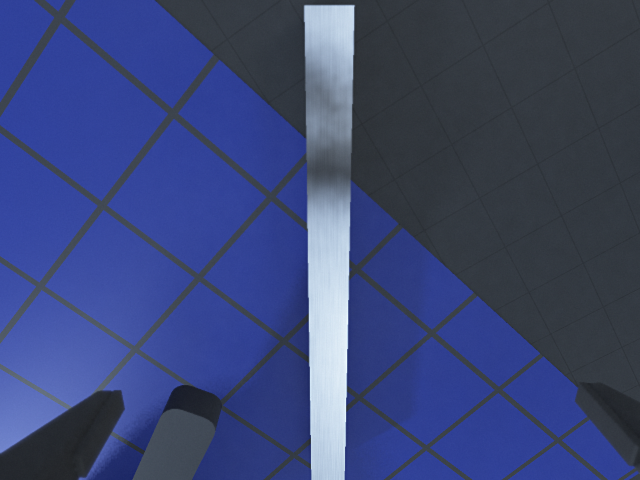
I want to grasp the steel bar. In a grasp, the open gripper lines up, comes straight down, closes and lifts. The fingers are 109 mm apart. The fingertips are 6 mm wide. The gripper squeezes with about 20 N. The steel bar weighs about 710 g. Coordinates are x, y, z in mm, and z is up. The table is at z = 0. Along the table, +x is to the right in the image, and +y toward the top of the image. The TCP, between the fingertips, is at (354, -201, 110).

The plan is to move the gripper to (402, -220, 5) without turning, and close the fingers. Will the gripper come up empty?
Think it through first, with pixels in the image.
Open fingertips: (316, 279) and (538, 277)
Their height above the table: 5 mm
Way in: a finger hits the steel bar at (316, 300).
Answer: Yes.
